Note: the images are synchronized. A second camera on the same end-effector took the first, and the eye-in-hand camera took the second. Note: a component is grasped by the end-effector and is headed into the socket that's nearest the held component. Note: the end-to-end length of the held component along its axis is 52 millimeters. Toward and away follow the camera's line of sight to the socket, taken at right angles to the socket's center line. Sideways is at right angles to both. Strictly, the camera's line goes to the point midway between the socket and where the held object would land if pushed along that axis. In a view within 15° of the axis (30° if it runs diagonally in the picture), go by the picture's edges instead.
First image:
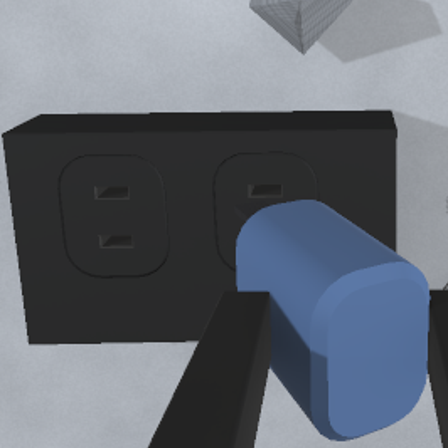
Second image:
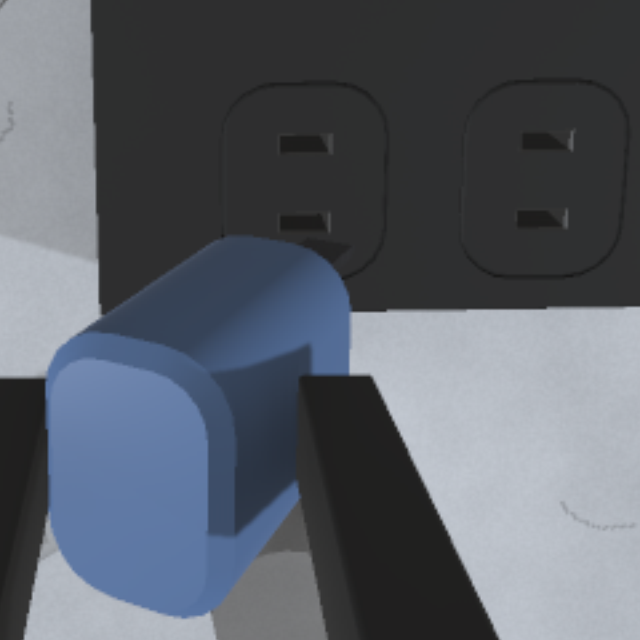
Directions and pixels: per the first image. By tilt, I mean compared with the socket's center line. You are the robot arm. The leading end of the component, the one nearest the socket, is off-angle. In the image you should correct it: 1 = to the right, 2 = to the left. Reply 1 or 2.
1
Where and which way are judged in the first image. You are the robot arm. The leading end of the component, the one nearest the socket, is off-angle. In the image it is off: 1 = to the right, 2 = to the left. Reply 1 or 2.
2
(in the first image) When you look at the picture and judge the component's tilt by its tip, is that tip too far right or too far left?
The tip is too far left.
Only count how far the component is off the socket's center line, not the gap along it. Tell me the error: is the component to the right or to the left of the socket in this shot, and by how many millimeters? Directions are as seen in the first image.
To the left, 2.2 millimeters
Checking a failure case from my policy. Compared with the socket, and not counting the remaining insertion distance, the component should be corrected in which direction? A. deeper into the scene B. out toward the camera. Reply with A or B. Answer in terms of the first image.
A
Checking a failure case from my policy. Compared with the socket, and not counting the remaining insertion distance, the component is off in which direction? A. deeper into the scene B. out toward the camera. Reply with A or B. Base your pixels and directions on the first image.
B
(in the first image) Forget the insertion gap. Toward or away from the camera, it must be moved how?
Away from the camera
